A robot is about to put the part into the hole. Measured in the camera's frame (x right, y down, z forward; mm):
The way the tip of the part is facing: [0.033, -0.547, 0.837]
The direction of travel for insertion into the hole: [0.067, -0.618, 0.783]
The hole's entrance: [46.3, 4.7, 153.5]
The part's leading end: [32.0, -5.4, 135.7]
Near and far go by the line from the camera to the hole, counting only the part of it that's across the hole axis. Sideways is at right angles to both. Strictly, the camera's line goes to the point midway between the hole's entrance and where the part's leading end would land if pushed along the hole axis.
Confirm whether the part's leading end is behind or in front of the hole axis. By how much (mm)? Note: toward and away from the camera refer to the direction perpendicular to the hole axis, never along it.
22 mm in front

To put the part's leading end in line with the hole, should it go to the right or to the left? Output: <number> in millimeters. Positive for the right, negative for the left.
7

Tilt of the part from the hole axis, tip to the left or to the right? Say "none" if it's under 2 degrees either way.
left

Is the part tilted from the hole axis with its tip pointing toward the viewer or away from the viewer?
away
